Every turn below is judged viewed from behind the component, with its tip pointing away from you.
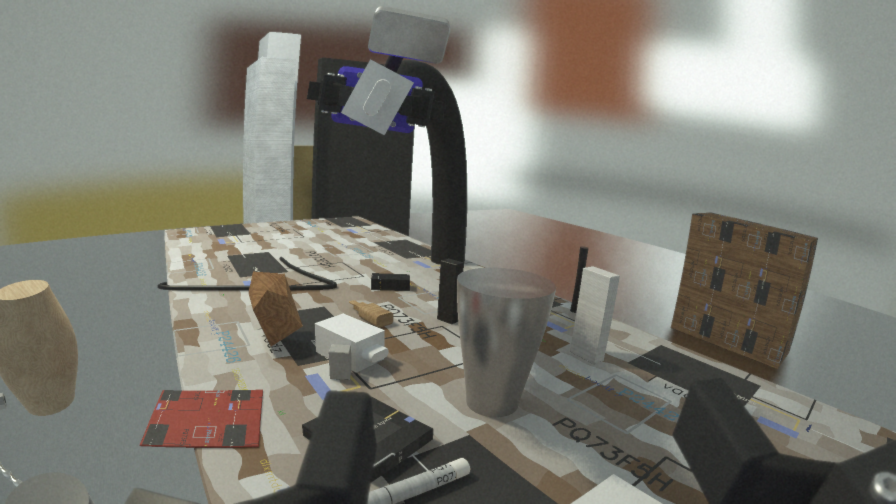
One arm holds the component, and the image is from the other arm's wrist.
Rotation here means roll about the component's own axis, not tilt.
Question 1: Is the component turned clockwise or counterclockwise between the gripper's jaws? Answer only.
Counterclockwise
